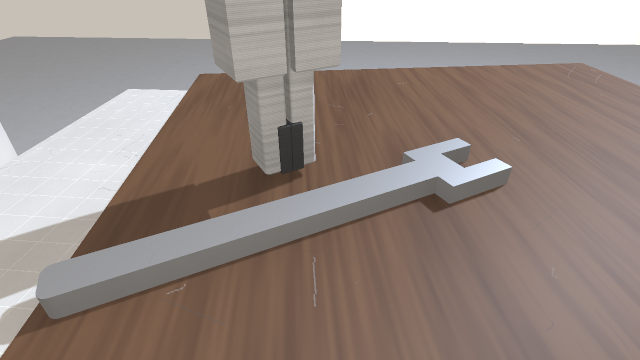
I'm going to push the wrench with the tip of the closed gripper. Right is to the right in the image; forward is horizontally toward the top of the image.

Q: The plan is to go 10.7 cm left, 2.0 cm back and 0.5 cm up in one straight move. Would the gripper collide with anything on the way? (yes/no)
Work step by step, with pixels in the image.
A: Path of the gripper's tip: (284, 161) to (69, 173)
Height above the table: 0.6 cm to 1.1 cm
Nothing is in the way.
Answer: no
